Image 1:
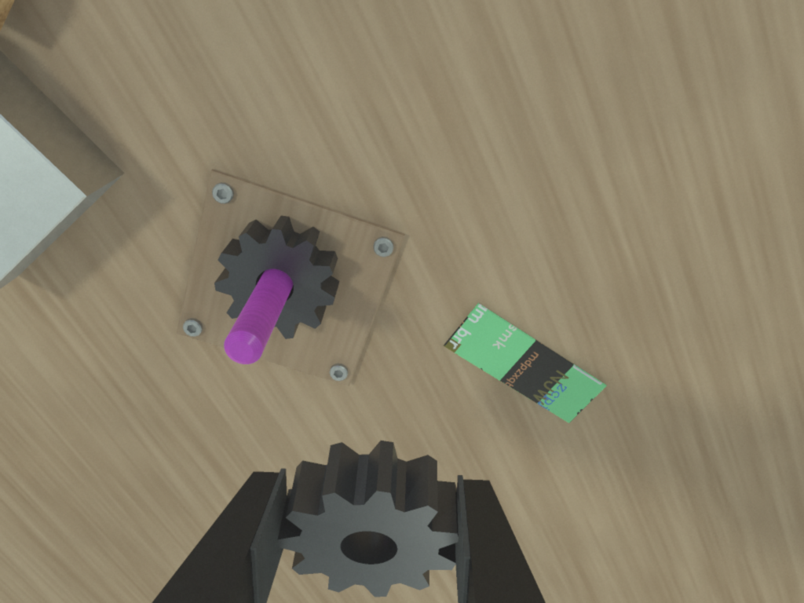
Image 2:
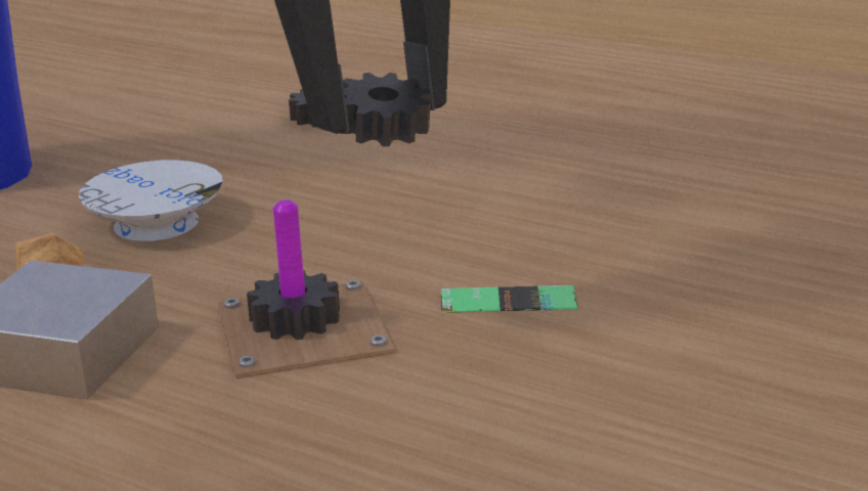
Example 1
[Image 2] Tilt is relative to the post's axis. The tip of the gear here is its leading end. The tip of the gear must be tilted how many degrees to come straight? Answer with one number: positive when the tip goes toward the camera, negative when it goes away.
+9°

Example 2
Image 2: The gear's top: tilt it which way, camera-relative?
Away from the camera.

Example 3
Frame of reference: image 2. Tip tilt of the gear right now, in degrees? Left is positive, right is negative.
+5°

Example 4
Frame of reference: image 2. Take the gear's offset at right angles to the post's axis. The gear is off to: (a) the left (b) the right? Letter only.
b
